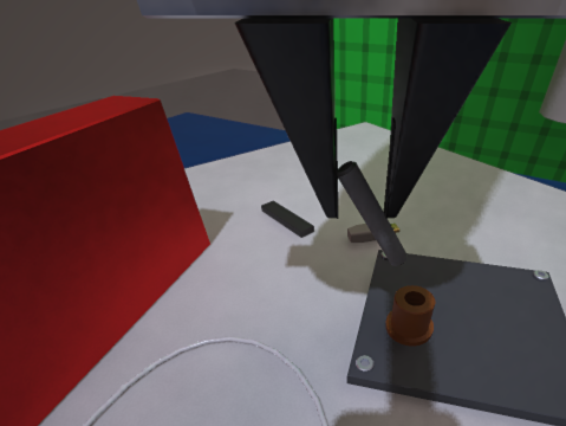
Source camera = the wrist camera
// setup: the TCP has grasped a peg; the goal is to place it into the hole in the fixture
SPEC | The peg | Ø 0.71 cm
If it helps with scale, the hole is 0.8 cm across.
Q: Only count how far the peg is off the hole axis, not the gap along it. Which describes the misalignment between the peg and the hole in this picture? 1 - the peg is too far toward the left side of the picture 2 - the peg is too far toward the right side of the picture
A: 1
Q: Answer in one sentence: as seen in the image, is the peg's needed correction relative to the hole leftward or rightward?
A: Its needed correction is rightward.
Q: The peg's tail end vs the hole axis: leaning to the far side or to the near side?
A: near side
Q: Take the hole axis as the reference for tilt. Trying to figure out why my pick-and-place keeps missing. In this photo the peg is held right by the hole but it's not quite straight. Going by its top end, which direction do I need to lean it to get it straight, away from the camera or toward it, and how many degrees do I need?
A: Away from the camera, 9°
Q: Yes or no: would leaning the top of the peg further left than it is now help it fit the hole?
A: no
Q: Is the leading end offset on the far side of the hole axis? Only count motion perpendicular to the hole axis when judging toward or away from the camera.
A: yes
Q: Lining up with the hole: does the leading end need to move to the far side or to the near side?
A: near side
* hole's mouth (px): x=414, y=298
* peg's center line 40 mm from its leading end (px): x=348, y=172
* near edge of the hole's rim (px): x=413, y=305
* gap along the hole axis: 10.7 mm
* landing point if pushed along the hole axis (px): x=396, y=281
